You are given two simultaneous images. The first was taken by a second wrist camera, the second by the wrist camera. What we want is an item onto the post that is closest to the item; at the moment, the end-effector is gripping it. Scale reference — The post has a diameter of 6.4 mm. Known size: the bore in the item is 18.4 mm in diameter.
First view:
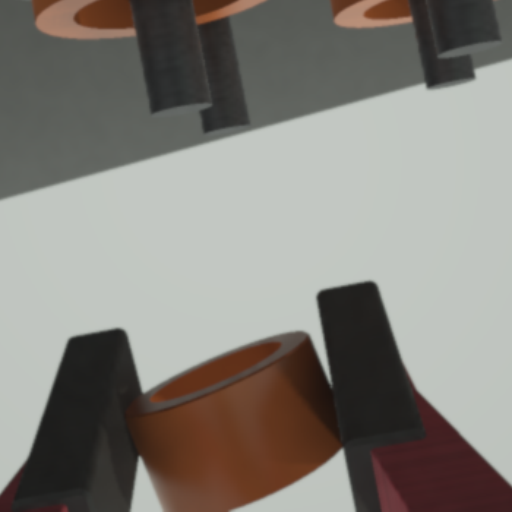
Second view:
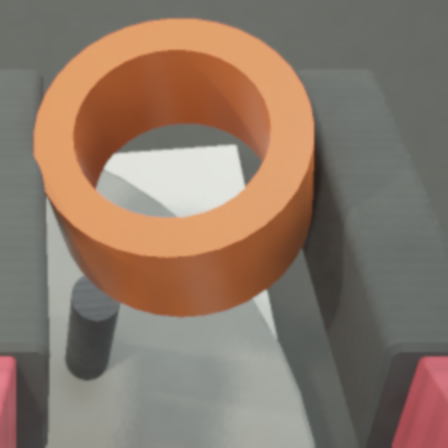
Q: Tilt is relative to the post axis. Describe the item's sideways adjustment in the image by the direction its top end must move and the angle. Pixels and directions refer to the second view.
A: Right, 12°
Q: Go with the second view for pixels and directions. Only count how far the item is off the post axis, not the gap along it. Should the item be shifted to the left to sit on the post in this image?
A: Yes
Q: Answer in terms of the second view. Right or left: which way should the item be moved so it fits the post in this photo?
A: left
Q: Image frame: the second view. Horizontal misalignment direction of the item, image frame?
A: right
